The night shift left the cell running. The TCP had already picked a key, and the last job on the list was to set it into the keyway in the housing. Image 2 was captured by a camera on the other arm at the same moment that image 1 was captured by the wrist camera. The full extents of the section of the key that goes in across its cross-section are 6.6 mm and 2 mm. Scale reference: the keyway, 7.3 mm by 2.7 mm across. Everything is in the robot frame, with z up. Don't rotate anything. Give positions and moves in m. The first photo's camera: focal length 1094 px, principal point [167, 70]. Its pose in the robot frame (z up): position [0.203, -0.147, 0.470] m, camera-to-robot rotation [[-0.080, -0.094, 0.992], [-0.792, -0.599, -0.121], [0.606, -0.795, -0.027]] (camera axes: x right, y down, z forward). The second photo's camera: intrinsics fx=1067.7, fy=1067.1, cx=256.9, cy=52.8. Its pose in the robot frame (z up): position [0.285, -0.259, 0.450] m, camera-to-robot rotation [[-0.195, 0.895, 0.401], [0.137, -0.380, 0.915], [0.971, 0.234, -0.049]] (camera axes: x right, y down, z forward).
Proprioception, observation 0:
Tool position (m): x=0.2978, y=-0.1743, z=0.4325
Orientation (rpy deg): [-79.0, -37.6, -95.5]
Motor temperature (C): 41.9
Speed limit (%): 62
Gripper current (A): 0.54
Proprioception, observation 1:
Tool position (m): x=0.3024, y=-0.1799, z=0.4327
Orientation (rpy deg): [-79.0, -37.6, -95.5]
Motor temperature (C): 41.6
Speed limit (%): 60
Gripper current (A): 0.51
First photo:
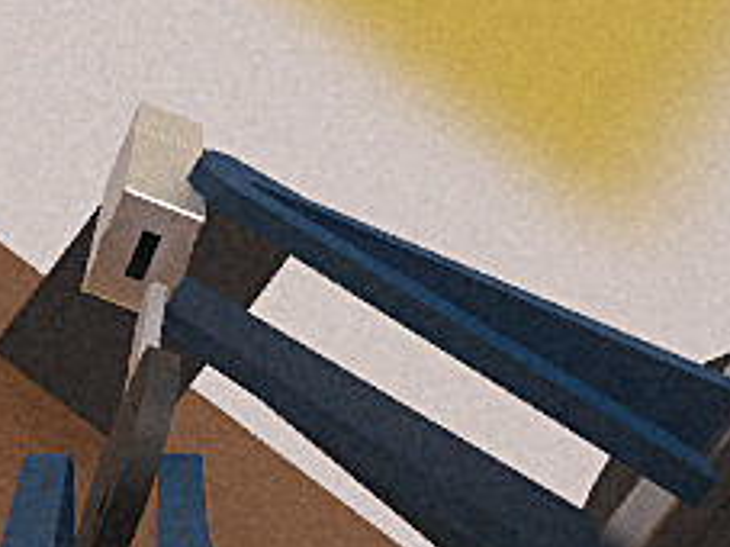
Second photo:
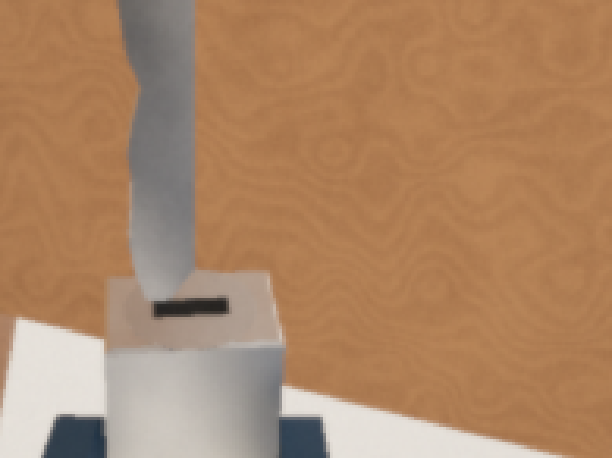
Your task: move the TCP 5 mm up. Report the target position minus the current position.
x=0.0000, y=0.0000, z=0.0050
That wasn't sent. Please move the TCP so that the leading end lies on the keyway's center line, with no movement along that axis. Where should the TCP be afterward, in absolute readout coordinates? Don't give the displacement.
x=0.3020, y=-0.1763, z=0.4350
